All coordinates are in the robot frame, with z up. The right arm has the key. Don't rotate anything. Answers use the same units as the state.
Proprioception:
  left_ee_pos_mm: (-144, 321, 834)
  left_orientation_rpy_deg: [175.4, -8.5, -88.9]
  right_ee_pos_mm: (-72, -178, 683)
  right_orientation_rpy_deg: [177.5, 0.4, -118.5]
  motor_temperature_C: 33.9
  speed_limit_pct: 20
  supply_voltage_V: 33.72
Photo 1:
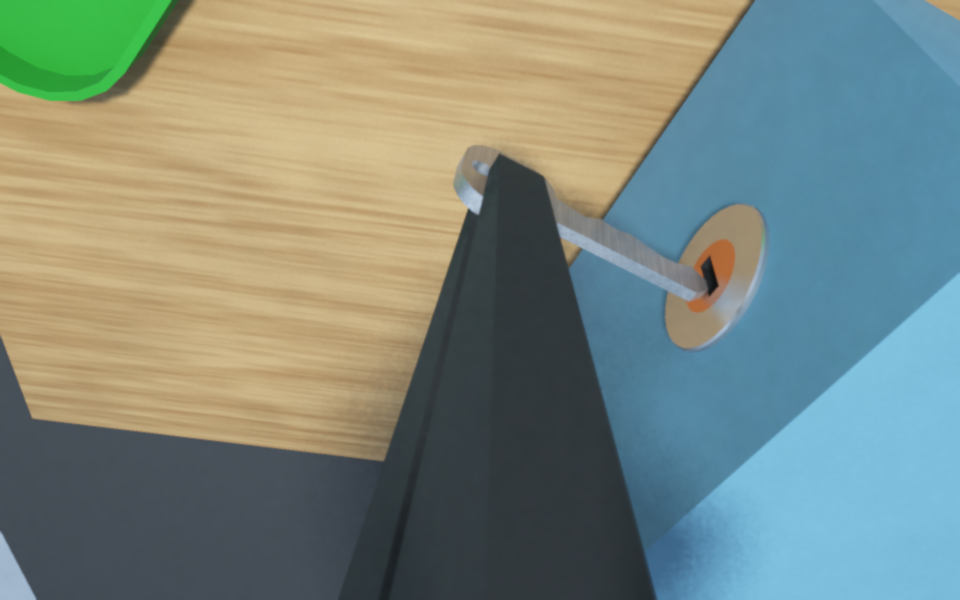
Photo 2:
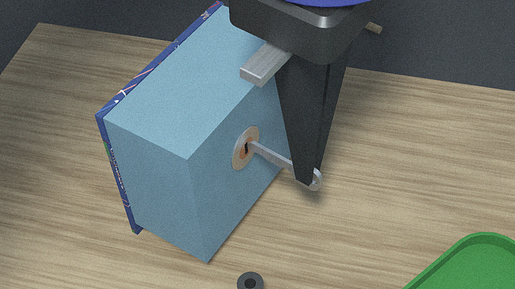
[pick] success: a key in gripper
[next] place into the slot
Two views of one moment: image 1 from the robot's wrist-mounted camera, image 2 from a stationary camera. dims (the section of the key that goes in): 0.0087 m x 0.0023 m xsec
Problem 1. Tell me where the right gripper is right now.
(-72, -178, 683)
